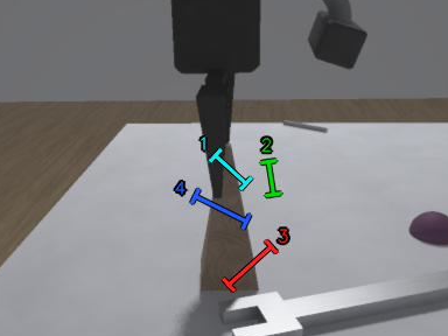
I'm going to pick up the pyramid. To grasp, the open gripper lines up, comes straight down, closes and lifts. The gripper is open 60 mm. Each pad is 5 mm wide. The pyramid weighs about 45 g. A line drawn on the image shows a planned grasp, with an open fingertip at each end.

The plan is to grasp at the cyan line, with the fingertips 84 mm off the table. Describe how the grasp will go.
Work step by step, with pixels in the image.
Open fingertips: (215, 155) and (245, 183)
Way in: clear.
The fingers overlap it by 21 mm from their tips.
Width at the pads: 16 mm
Once gripped, the pads press on it about 10° from head-on.
Weight: about 45 g
Center of mass: (227, 239), 4 mm horizontally from the middle of where it's gripped
The pads can hold that.
Answer: It's held firmly, and lifts cleanly.
